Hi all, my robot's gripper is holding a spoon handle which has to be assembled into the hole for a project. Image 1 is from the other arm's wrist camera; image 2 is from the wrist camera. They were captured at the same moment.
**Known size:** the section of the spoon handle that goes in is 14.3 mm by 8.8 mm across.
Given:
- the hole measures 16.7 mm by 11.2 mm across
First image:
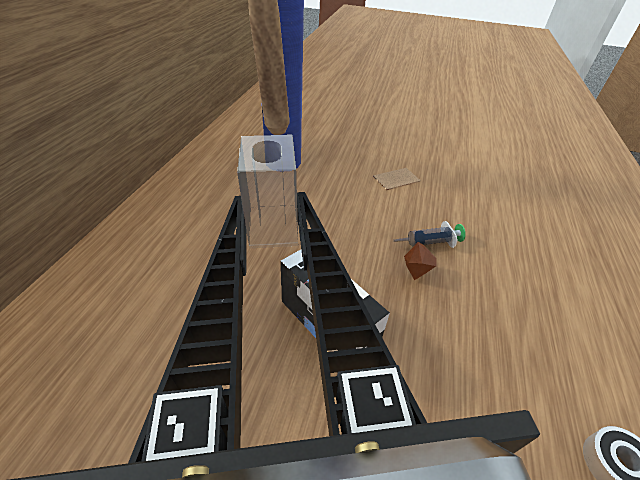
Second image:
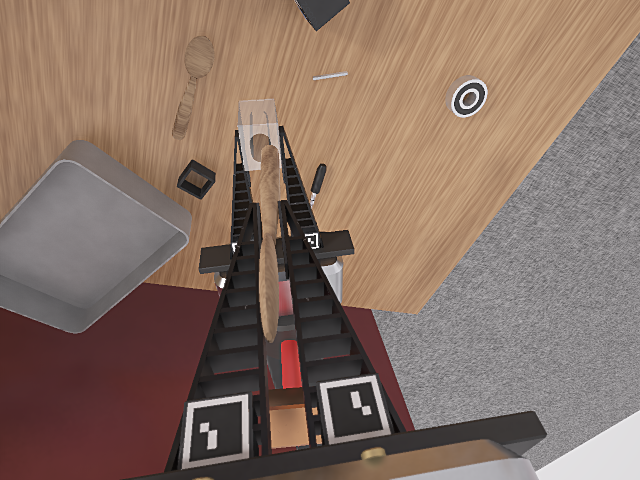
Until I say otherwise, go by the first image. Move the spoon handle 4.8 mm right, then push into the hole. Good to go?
No. That move goes the wrong way. Swing the spoon handle's rear end 3 deg right, pivoting on its leading end. Move the spoon handle 4.8 mm left. Then guide it straight in.
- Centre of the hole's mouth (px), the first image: (266, 151)
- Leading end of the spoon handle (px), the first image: (278, 129)
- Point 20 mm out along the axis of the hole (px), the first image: (262, 99)
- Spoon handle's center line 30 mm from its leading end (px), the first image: (267, 39)
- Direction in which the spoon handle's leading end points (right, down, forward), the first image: [0.03, 0.72, 0.69]
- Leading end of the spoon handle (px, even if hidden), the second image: (270, 154)
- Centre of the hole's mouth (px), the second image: (260, 148)
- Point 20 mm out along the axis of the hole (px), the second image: (262, 166)
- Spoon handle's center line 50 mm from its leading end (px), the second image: (270, 209)
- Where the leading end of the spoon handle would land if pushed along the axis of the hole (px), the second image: (269, 146)
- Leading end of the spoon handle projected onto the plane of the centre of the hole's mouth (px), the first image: (279, 150)
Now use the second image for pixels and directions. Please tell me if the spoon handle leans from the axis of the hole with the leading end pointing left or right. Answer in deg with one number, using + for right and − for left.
3
